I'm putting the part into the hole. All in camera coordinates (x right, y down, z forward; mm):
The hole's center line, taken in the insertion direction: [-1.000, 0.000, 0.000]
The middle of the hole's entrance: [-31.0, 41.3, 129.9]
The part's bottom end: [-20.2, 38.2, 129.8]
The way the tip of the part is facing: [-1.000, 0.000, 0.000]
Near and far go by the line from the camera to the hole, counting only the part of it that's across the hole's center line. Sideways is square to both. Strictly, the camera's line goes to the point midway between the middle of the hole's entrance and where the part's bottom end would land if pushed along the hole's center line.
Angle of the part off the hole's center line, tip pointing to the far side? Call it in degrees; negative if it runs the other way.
0
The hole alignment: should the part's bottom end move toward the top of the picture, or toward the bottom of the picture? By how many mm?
3 mm down
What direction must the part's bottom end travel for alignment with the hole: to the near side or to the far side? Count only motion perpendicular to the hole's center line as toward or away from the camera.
Far side
